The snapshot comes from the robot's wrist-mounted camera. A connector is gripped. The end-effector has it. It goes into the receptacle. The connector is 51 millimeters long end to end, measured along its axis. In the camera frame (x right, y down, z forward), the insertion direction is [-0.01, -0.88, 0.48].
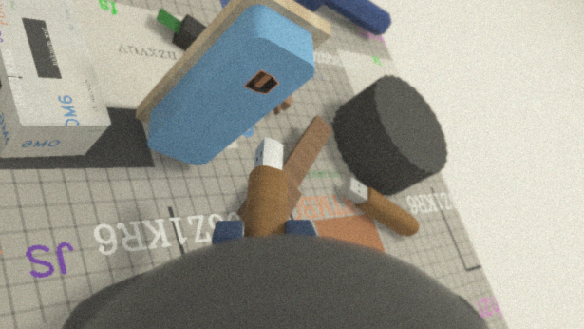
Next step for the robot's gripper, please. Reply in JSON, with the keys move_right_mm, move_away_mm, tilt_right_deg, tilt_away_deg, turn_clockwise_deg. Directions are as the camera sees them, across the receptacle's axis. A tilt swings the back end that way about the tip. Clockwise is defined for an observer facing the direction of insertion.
{"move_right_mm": -1.8, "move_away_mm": -14.6, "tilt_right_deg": 4, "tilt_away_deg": 3, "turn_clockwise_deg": 15}
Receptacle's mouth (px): [262, 83]
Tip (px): [269, 146]
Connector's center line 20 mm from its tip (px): [266, 196]
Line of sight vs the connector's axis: 52°
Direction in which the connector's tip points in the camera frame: [0.06, -0.85, 0.52]
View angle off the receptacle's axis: 49°
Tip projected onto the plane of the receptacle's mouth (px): [268, 111]
